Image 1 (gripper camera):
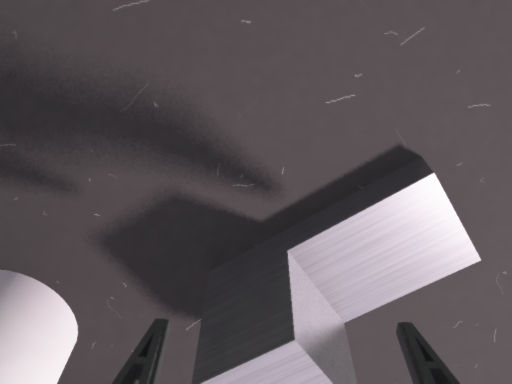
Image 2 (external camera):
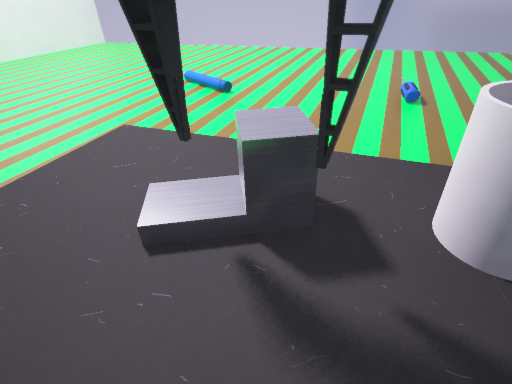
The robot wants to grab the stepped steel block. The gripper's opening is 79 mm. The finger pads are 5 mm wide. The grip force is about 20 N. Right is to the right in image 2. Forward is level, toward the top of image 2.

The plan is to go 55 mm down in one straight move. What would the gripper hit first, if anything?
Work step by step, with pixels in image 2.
Path of the gripper's tip: (247, 151) to (251, 228)
Height above the table: 62 mm to 7 mm
After 48 mm, a finger hits the stepped steel block at (196, 204).
Answer: The stepped steel block
